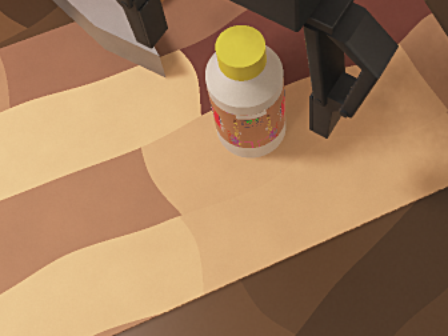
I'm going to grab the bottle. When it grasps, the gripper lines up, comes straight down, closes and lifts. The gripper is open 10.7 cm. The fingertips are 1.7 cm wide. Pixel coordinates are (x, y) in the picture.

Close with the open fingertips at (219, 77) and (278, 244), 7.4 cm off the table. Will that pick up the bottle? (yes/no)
no
